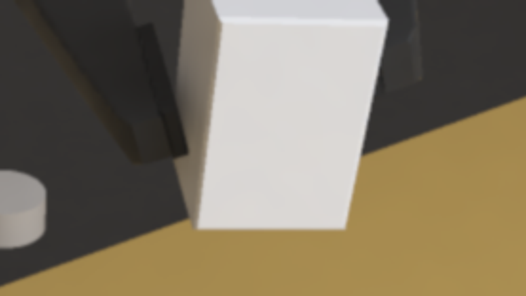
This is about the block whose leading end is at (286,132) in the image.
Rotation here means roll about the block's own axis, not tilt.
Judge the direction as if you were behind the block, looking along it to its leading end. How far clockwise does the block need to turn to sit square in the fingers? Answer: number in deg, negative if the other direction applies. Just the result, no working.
19
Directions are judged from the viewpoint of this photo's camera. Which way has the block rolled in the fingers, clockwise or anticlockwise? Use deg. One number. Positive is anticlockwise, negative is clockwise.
-19
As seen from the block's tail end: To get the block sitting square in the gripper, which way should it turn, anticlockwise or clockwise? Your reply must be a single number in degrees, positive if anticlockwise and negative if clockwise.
-19
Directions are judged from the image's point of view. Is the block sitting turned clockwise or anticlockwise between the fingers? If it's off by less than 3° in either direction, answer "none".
clockwise
